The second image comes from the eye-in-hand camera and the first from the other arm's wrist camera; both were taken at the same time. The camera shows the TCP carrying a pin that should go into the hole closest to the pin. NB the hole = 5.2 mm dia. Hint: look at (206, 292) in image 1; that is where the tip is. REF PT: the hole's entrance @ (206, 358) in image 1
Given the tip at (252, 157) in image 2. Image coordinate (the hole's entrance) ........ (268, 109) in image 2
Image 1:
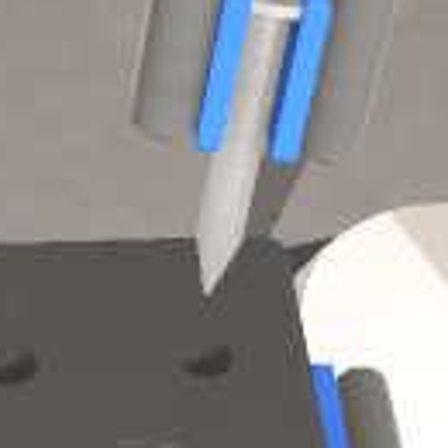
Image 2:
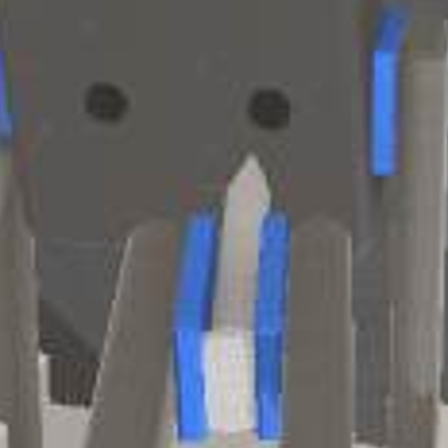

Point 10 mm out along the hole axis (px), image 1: (207, 273)
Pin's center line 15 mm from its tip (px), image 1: (236, 154)
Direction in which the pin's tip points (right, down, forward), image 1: [-0.18, 0.92, 0.36]
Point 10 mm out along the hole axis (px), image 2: (247, 166)
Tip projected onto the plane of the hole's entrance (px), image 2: (268, 112)
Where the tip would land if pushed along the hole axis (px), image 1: (206, 360)

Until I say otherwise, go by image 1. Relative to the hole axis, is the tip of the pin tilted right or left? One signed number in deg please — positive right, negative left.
-9.8

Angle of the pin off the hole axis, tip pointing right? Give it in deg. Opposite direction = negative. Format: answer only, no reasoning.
-9.8

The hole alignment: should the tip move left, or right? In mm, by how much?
0.0 mm

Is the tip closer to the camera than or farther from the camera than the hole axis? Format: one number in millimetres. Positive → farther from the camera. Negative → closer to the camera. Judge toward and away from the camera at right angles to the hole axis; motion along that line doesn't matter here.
-0.3

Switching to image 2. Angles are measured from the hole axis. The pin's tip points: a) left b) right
a
